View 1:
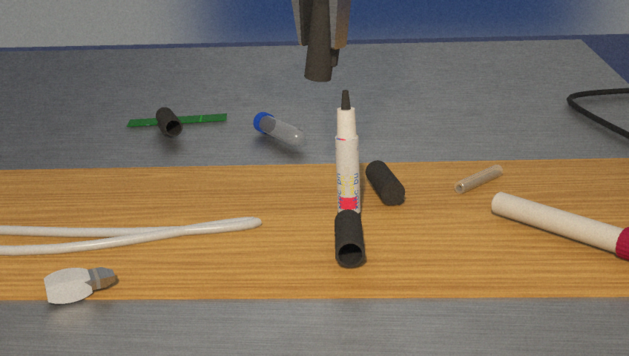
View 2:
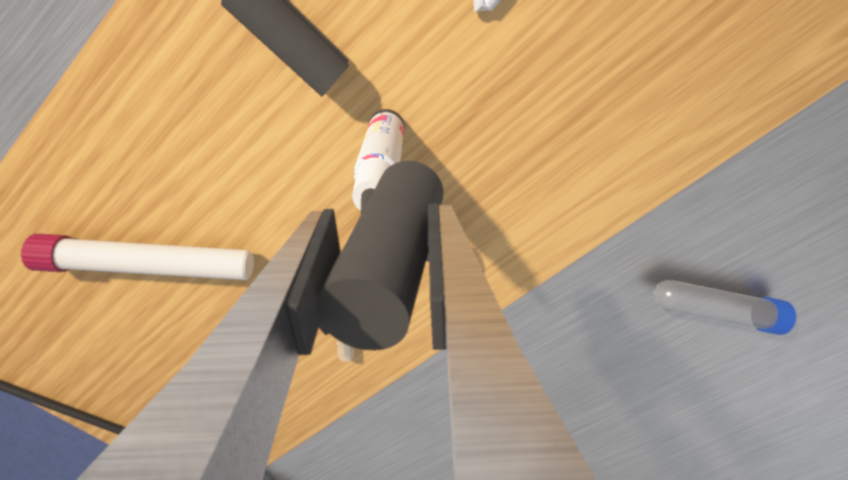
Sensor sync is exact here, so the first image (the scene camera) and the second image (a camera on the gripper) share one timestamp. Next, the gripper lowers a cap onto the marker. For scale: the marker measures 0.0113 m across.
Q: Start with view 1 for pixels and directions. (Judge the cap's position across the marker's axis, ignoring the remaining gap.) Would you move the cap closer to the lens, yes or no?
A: Yes

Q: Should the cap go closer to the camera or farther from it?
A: Closer

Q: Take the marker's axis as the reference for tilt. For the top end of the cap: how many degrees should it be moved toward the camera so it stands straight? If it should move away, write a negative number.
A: -4°

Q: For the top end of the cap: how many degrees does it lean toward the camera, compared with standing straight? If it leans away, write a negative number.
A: +4°

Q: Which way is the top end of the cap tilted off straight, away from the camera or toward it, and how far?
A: Toward the camera, 4 degrees

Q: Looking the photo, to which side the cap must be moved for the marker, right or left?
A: Right

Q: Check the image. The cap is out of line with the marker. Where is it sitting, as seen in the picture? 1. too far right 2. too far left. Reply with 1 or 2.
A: 2

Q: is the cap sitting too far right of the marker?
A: no

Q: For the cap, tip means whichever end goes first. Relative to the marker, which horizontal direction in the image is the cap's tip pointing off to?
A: Left
